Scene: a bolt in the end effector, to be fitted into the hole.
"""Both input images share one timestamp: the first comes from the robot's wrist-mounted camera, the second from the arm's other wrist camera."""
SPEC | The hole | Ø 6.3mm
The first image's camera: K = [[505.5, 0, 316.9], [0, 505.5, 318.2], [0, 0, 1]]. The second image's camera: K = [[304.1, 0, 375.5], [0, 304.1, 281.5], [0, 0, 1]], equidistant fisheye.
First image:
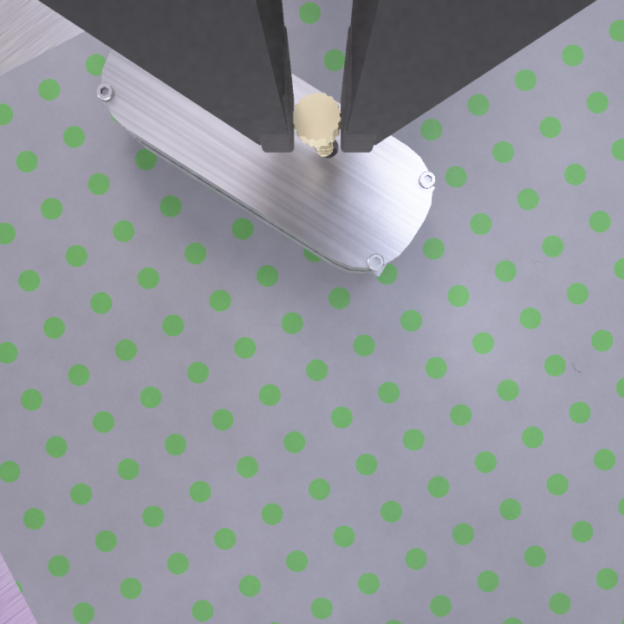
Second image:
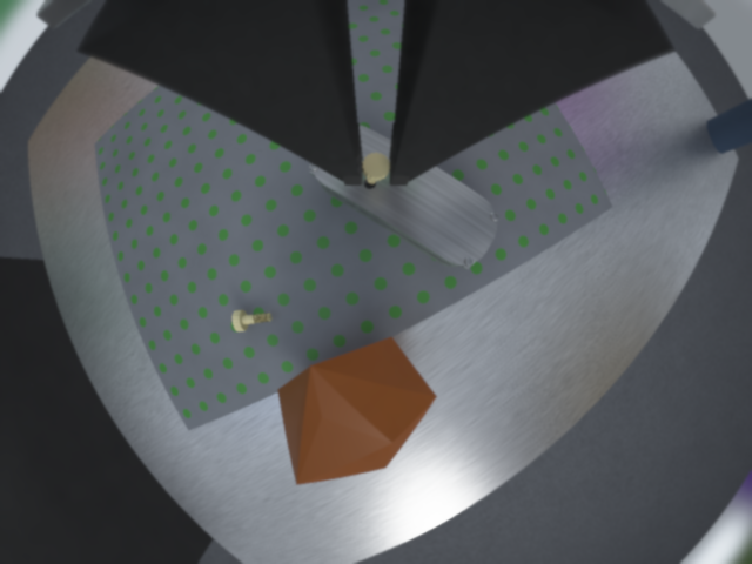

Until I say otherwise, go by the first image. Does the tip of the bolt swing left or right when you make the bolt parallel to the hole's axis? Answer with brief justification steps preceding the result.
Tip at [324, 148]
20 mm back along its center line: [316, 118]
If it were straight, that would be at [325, 120]
The difference has a component of 9.0 px left
At about 4.09 px/mm, that's 9.0 / 4.09 = 2.2 mm
Its back end leans asin(2.2 / 20) = 6° that way, so its tip points right
Final answer: Left

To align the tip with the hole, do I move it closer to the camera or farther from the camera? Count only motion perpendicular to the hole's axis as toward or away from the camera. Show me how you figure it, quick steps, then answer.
The first image: tip at [324, 148], hole at [327, 147]
The second image: tip at [371, 179], hole at [369, 183]
Let g be the gap along the axis, d the offset away from the first image's camera, and s the offset to the right in the first image
s ≈ -0.9 mm
In the first image it looks -0.3 mm out along the axis: 0.32 g + 0.95 d + 0.01 s = -0.3
In the second image it looks 1.9 mm out along the axis: 0.32 g - 0.94 d + 0.11 s = 1.9
Solving: g = 2.7 mm, d = -1.2 mm
Final answer: Farther

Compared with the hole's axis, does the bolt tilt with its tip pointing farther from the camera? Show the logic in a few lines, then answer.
If it were straight, the bolt would be seen about 19° from end-on
It's seen about 21° from end-on
Its back end leans 21 - 19 = 2° farther from the camera, so its tip points closer to the camera
Final answer: No
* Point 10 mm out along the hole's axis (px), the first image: [328, 134]
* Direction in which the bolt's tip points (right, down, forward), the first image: [0.11, 0.04, 0.99]
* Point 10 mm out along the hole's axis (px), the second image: [369, 176]
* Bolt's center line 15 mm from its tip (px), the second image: [375, 169]
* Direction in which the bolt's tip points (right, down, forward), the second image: [-0.11, -0.04, 0.99]
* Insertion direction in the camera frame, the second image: [0.00, 0.00, 1.00]
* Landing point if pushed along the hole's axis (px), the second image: [371, 181]
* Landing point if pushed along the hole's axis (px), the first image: [324, 151]
